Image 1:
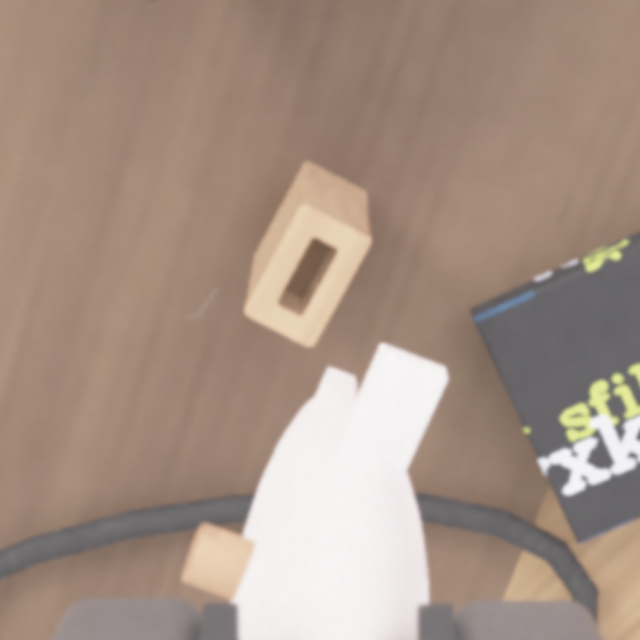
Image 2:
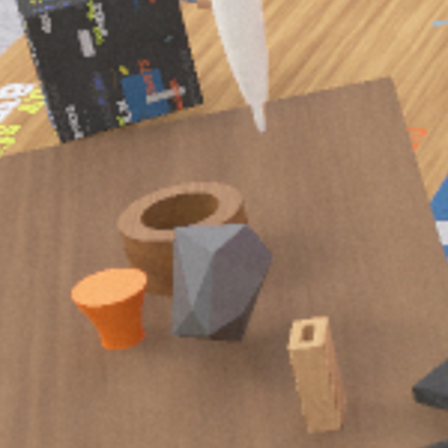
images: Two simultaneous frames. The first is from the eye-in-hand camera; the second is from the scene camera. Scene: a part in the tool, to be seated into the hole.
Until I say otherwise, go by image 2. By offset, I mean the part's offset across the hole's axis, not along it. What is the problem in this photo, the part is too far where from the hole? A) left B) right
B
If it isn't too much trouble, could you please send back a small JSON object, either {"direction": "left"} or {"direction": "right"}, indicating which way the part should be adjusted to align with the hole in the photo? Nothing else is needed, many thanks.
{"direction": "left"}
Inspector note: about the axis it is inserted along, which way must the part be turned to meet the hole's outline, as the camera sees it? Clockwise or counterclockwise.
clockwise
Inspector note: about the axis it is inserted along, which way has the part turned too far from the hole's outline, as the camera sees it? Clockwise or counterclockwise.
counterclockwise
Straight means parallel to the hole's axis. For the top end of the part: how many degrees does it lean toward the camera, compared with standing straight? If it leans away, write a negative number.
+2°
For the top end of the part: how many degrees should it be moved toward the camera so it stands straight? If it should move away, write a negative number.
-2°
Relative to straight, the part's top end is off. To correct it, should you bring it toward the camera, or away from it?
away
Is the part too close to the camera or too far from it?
Too far
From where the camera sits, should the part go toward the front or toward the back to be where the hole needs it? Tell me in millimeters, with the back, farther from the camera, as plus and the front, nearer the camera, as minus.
-5.3 mm
